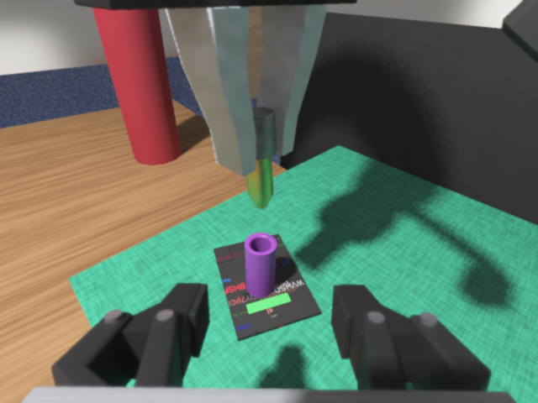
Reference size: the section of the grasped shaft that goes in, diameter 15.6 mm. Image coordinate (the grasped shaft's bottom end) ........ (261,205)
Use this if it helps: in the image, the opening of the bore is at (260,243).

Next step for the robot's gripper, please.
Swing the grasped shaft's tail end 5° right and 4° toward the camera, pivoting on its tip. Move the grasped shaft 0.6 mm left and 11.6 mm away from the camera. Then slide it straight in.
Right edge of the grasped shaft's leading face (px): (267,205)
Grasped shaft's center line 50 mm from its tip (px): (255,127)
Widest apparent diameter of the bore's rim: 21 px
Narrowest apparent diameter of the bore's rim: 15 px
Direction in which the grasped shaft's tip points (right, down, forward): [0.06, 0.84, 0.54]
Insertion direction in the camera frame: [-0.02, 0.80, 0.60]
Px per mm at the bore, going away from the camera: 1.0
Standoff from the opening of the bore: 44.5 mm
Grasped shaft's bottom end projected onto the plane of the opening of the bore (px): (261,254)
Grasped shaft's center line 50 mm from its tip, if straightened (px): (262,129)
